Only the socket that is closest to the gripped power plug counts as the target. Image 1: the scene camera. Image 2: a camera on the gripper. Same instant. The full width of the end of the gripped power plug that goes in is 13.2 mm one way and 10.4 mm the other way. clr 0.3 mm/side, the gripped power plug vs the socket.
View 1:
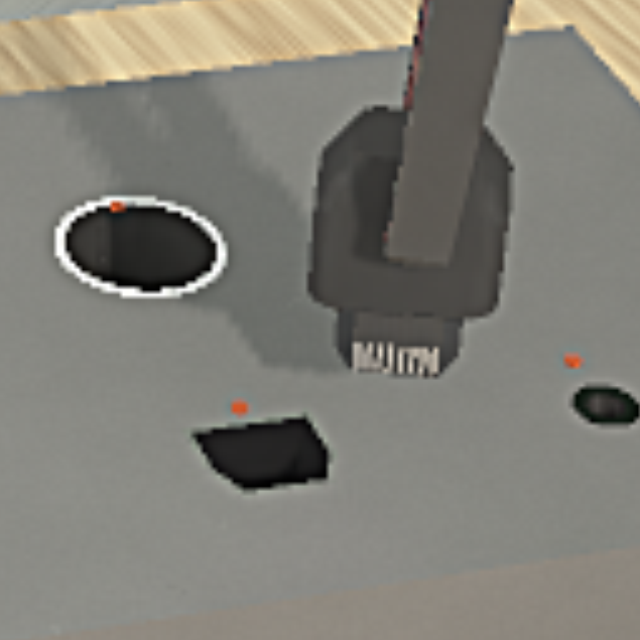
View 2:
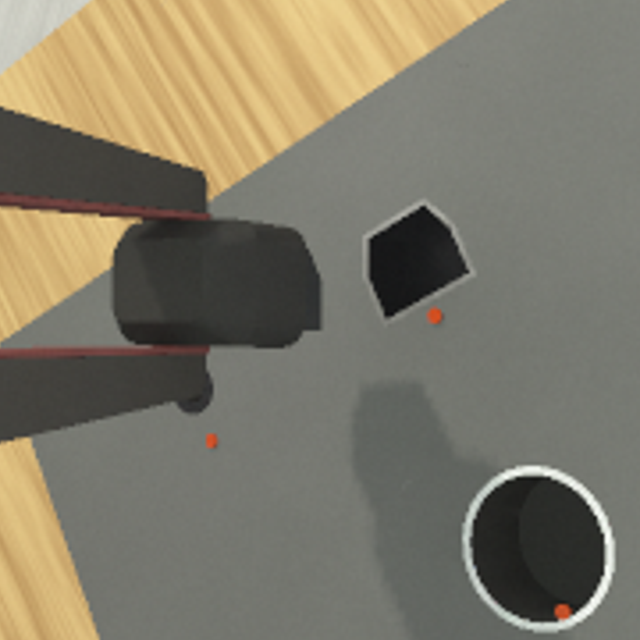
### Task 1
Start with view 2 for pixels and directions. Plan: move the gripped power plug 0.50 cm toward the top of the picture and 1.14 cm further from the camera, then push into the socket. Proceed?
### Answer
No. That move goes the wrong way. Tilt the gripped power plug's rear end 4° further from the camera, pivoting on its tip. Twist it 27° anticlockwise, as seen from its rear end. Move the gripped power plug 0.50 cm toward the top of the picture and 1.14 cm nearer to the camera. Then slide it straight in.
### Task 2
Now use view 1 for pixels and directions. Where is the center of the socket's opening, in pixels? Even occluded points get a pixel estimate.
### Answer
x=267, y=454
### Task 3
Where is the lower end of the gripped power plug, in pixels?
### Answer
x=396, y=346
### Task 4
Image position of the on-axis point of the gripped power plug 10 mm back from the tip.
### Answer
x=404, y=272
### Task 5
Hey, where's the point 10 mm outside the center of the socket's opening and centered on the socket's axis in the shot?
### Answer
x=280, y=383
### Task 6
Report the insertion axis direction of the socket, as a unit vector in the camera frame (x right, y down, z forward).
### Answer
[0.00, 0.77, 0.64]
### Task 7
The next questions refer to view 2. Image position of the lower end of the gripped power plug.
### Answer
x=278, y=290
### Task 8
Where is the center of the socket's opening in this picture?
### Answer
x=411, y=259
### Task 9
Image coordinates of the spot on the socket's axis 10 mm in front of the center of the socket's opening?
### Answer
x=371, y=256
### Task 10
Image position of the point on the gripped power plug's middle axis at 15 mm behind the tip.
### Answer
x=215, y=285
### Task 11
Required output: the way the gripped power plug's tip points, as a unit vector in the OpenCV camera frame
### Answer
[0.52, 0.02, 0.85]
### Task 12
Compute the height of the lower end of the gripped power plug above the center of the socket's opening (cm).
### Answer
1.41
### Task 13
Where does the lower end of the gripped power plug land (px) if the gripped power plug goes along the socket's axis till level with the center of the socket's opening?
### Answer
x=336, y=292
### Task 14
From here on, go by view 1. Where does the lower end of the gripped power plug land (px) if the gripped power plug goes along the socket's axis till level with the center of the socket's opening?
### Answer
x=375, y=447
